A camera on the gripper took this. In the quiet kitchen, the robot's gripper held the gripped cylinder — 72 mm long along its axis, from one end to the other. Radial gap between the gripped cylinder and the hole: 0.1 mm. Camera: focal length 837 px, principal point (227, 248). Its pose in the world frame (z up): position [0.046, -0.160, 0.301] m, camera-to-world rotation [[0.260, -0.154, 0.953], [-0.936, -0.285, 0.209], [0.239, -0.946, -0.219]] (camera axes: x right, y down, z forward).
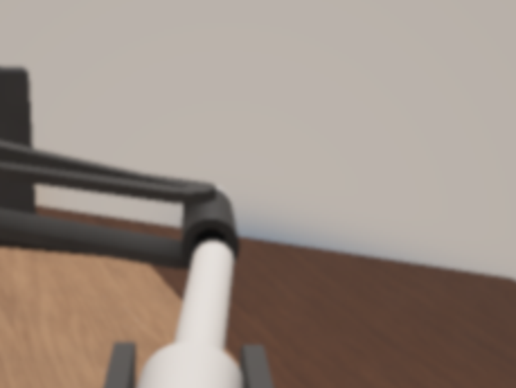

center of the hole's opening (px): (210, 246)
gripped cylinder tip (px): (213, 260)
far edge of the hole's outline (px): (212, 264)
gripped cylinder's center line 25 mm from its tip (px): (205, 308)
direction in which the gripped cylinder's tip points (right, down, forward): [0.05, -0.35, 0.94]
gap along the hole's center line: 17 mm
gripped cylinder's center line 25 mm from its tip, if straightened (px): (216, 300)
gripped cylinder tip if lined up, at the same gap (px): (212, 269)
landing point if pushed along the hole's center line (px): (211, 239)

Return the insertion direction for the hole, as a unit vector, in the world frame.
[0.95, 0.32, 0.05]

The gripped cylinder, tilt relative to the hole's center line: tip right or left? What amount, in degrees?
right, 5 degrees

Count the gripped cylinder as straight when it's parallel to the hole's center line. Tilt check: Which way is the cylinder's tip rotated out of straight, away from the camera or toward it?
The tip is rotated 3° toward the camera.

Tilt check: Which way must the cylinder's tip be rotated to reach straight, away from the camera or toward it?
The tip must be rotated 3° away from the camera.

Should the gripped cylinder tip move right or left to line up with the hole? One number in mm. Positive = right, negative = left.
0

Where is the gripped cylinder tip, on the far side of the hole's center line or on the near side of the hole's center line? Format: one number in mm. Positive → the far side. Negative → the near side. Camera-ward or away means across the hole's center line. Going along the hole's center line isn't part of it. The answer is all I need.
-2

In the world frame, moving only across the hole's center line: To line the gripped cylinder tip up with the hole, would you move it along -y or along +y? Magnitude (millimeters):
0 mm
